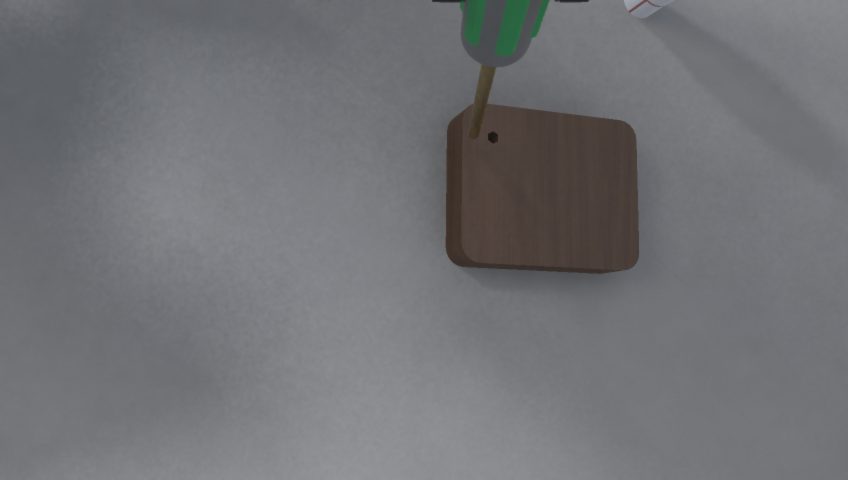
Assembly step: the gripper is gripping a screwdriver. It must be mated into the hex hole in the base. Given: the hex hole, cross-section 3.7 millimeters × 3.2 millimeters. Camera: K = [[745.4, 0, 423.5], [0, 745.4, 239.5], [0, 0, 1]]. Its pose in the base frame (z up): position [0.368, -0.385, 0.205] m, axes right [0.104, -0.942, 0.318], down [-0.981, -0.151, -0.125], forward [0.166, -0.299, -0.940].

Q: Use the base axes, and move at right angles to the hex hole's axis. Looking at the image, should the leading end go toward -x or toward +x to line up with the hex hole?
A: +x
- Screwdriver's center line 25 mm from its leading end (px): (480, 104)
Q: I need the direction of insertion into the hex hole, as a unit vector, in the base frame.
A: [0.00, 0.00, -1.00]
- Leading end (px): (473, 134)
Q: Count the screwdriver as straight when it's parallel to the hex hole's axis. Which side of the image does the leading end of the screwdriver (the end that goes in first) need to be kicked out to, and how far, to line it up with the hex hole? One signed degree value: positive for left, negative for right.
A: 19°
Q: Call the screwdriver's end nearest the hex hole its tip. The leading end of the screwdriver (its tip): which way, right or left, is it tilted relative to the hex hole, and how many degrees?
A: Right, 19°
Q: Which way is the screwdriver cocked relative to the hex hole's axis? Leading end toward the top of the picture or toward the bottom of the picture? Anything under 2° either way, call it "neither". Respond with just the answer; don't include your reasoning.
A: neither
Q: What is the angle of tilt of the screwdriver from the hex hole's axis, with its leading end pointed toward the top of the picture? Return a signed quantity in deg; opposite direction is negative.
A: -1
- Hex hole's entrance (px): (493, 137)
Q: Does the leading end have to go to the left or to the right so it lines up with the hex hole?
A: Right
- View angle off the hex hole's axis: 28°
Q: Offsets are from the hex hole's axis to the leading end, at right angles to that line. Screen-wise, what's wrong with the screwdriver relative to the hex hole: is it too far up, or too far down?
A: It's too far down on the screen.
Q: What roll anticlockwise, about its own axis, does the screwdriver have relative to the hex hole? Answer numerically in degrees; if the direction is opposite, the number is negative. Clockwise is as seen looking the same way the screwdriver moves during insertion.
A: 1
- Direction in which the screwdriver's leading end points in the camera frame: [0.00, 0.15, 0.99]
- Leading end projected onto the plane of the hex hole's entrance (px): (464, 140)
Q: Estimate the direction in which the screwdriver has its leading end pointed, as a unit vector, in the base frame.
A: [0.02, -0.32, -0.95]
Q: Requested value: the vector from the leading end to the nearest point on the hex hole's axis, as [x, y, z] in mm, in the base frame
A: [2.7, -8.7, 0.0]
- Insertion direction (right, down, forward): [-0.32, 0.12, 0.94]
